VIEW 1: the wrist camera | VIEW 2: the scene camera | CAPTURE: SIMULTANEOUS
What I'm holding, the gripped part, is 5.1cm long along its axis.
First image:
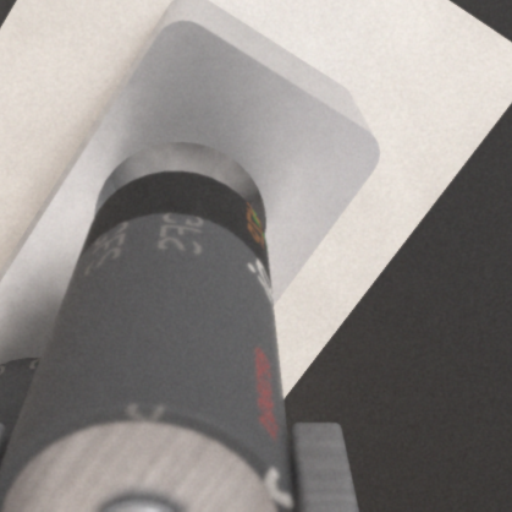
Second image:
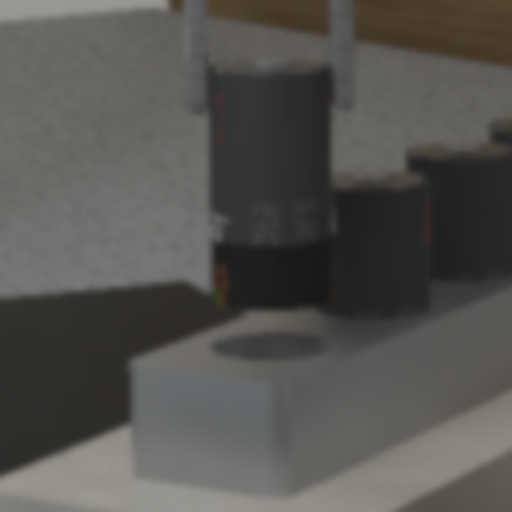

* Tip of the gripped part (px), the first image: (176, 254)
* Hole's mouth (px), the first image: (180, 223)
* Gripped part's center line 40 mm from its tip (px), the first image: (151, 455)
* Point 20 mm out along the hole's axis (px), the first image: (172, 290)
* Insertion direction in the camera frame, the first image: [0.00, -0.25, 0.97]
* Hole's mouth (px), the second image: (273, 346)
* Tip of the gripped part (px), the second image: (272, 299)
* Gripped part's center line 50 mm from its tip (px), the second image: (269, 66)
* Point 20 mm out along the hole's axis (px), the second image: (271, 254)
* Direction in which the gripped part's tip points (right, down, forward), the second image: [0.02, 0.98, 0.18]
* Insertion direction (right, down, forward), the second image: [0.03, 0.98, 0.18]
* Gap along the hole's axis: 10.2 mm
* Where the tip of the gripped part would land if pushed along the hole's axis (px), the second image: (273, 346)
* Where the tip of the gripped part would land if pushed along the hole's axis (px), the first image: (180, 223)
